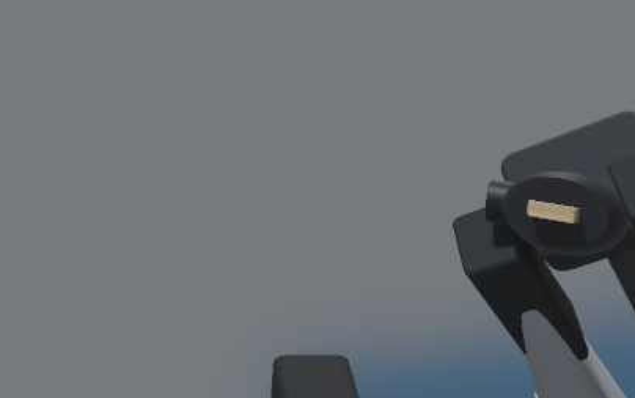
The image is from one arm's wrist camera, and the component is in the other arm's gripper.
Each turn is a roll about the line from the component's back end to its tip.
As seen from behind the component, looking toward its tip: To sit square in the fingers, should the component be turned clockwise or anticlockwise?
clockwise
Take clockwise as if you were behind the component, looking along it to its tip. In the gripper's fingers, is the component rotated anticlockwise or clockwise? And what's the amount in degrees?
anticlockwise, 30°
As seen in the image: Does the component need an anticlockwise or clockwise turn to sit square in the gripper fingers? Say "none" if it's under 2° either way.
anticlockwise
